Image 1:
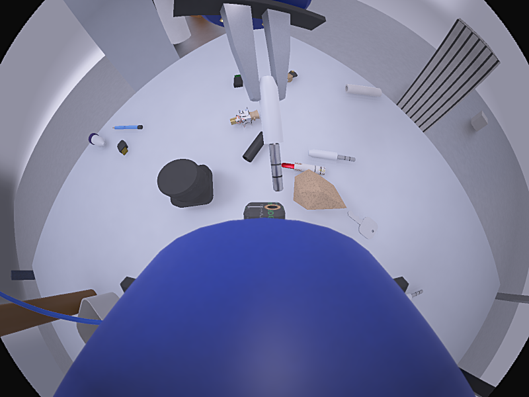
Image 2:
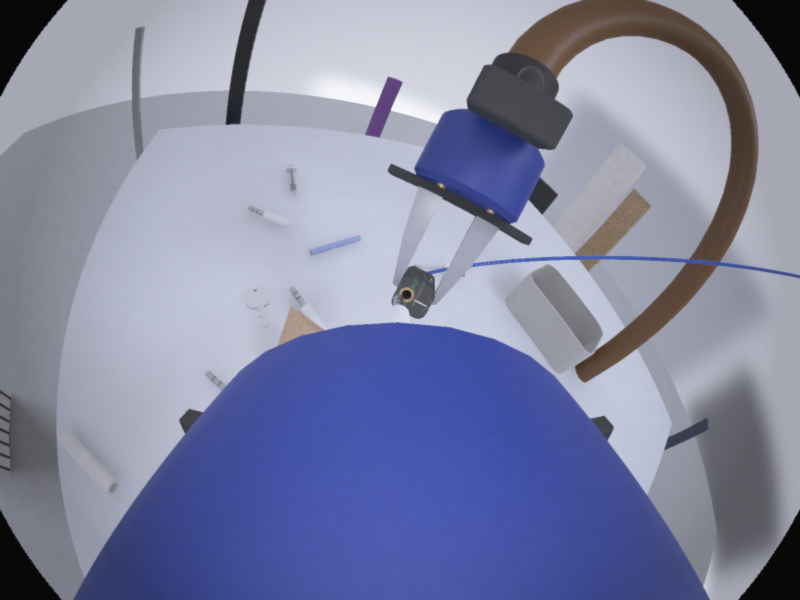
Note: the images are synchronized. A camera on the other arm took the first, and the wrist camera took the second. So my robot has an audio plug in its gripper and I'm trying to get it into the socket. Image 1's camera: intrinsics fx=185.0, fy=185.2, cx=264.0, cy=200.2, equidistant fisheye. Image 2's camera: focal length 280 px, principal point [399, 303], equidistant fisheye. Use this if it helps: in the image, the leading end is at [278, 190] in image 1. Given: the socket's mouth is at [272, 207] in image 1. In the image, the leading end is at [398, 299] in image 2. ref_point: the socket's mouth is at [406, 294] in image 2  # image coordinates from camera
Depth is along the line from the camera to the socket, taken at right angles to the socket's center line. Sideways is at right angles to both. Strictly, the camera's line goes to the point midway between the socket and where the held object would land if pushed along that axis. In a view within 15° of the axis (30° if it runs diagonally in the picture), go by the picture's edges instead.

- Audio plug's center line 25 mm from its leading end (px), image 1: [274, 151]
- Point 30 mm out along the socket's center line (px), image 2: [401, 308]
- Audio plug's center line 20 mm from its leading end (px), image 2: [398, 309]
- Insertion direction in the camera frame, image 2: [0.12, -0.30, 0.95]
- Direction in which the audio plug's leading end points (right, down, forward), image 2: [0.00, -0.30, 0.95]
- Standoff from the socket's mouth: 10.4 mm
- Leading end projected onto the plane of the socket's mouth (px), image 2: [400, 294]
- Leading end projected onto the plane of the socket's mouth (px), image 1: [278, 206]
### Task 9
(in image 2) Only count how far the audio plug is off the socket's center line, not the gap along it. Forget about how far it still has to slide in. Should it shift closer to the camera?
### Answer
Yes
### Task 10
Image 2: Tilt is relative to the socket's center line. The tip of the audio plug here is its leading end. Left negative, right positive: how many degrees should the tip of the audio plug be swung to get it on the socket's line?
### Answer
6.4°
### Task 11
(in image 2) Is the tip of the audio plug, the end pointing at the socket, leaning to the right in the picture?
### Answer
No
